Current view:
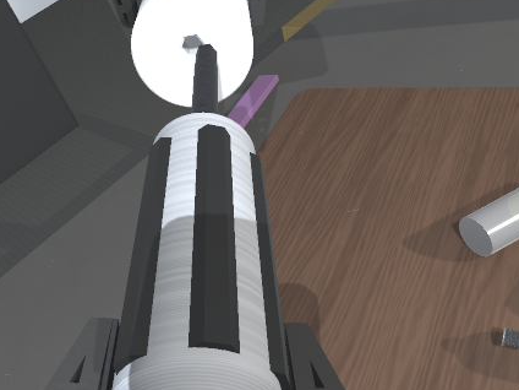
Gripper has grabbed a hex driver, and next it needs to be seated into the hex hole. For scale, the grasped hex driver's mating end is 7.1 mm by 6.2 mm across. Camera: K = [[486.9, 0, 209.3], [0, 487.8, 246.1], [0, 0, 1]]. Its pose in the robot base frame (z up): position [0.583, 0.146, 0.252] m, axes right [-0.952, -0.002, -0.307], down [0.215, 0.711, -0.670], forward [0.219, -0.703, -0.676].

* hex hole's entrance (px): [192, 47]
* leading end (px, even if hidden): [206, 53]
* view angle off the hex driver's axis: 23 deg
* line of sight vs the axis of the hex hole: 22 deg
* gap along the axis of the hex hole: 7 mm
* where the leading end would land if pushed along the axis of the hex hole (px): [206, 44]
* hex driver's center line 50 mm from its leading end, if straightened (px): [203, 136]

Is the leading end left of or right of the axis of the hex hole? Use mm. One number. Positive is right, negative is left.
5

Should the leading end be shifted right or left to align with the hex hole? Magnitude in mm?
left, 5 mm

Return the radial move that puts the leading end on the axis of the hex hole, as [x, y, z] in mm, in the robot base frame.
[4.8, 0.0, 0.5]

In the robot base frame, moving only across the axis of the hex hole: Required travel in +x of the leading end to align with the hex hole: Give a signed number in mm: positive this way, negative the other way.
5

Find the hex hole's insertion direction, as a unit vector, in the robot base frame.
[0.00, -1.00, -0.02]

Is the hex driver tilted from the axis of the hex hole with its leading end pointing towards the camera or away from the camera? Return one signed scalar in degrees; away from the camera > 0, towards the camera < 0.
0

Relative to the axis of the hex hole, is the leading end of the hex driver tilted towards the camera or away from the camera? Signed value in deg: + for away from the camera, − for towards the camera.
0

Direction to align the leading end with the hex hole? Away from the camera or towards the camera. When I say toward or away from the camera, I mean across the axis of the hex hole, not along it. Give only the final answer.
away

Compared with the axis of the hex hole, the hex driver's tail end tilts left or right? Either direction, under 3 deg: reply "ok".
ok
